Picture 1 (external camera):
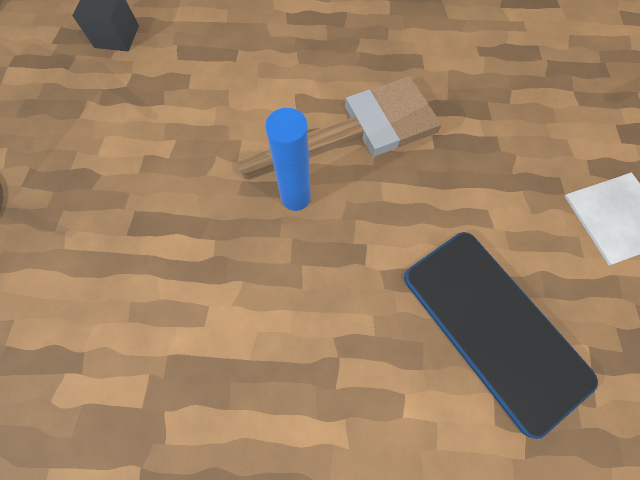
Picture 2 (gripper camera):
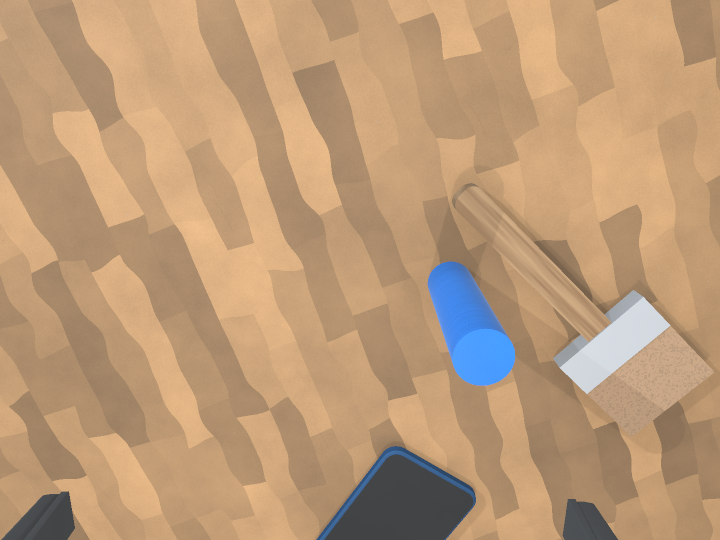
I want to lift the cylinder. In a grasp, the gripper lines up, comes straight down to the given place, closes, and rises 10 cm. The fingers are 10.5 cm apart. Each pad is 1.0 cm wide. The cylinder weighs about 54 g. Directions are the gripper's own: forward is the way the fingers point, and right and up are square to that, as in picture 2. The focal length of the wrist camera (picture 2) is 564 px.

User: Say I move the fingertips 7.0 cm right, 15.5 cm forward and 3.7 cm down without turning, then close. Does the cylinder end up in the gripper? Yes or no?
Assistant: No

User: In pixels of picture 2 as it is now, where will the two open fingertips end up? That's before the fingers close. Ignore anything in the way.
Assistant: [379, 355] and [592, 358]

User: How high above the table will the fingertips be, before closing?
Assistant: 7.2 cm

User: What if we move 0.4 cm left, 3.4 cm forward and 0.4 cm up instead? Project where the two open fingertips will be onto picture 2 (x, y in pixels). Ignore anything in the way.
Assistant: [120, 410] and [510, 415]

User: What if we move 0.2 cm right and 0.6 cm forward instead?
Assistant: [95, 490] and [564, 497]

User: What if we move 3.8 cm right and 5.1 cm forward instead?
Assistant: [283, 392] and [634, 397]

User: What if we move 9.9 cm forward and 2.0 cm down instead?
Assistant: [205, 374] and [473, 378]

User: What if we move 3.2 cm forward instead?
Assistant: [132, 425] and [523, 431]

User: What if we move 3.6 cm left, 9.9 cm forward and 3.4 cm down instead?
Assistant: [118, 406] and [381, 410]
